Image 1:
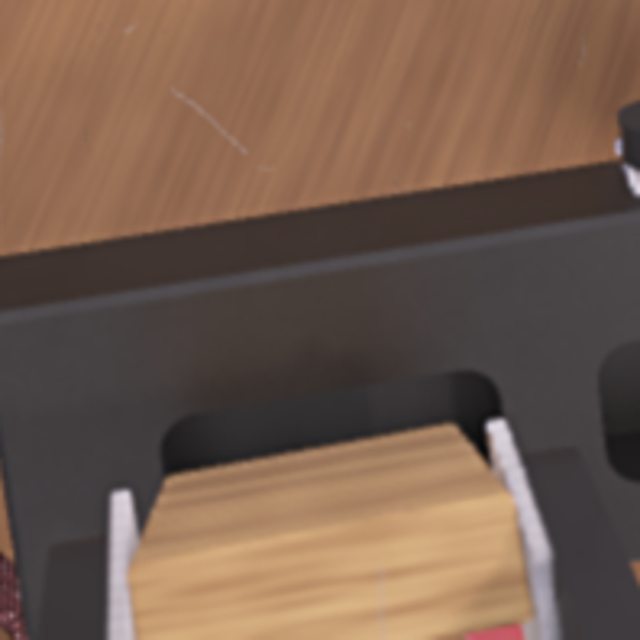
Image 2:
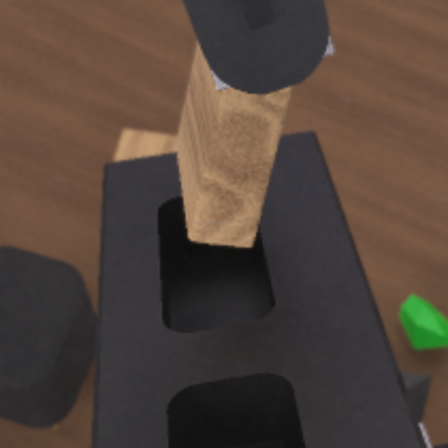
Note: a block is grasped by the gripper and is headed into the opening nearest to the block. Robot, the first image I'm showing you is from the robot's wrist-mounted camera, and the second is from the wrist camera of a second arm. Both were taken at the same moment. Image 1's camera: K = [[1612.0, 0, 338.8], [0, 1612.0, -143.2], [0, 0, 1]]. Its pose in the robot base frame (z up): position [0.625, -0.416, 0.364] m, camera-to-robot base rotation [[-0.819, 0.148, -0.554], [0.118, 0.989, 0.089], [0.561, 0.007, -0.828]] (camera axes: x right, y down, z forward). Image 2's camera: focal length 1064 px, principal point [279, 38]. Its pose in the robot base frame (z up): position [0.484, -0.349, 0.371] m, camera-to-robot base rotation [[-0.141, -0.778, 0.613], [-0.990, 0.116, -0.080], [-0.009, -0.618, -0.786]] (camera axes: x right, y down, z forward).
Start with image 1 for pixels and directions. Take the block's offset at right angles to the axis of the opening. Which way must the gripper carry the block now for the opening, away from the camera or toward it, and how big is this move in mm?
Away from the camera, 1.2 mm.
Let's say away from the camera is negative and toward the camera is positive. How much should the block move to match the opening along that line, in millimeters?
-1.2 mm
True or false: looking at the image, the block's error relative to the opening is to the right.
False
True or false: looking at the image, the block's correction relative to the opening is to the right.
True
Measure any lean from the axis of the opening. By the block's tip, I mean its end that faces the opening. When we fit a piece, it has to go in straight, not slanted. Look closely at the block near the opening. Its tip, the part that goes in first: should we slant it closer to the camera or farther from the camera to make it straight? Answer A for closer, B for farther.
A
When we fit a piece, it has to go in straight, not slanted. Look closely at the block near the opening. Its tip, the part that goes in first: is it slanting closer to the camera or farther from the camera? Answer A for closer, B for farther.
B
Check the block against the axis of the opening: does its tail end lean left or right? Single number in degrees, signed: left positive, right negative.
0
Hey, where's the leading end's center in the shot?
[318, 498]
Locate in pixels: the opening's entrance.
[337, 463]
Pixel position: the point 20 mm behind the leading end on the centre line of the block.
[324, 543]
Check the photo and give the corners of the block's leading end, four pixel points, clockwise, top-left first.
[163, 477], [455, 422], [473, 519], [177, 575]
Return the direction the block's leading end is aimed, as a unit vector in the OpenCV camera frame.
[-0.03, 0.22, 0.98]
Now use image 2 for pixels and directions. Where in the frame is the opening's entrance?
[211, 253]
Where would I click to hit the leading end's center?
[211, 192]
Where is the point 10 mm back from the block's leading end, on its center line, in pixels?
[226, 125]
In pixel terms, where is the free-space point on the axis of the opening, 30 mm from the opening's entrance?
[179, 48]
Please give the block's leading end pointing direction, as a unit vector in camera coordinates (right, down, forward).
[-0.22, 0.92, 0.33]
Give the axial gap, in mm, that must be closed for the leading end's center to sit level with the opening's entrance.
7.9 mm
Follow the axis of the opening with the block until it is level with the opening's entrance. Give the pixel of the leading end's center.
[218, 242]
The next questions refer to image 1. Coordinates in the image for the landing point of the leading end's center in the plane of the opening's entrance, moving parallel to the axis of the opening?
[311, 455]
